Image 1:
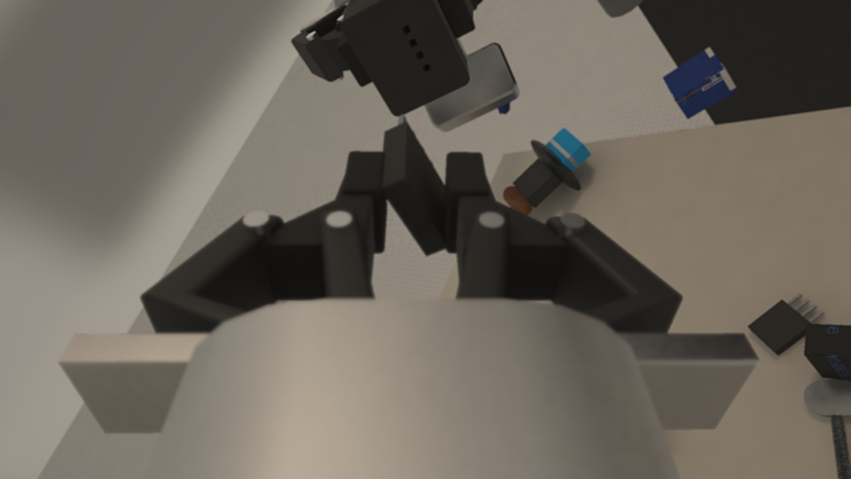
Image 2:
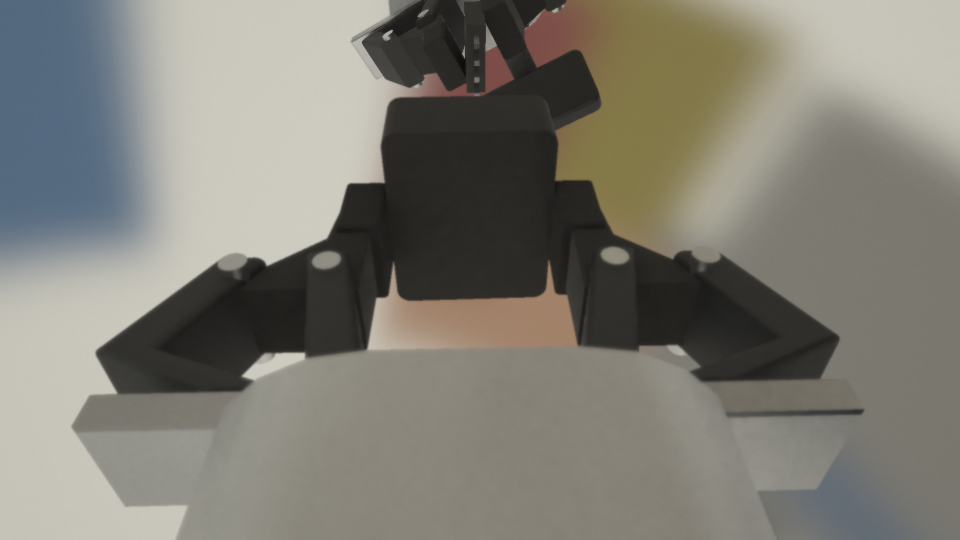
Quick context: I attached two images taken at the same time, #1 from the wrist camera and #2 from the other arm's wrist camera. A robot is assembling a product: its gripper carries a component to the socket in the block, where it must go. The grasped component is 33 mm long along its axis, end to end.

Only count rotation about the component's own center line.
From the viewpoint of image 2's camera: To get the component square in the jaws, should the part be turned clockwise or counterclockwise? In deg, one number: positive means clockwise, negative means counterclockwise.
-28

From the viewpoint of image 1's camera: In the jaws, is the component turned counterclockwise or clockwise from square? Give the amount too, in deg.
counterclockwise, 28°
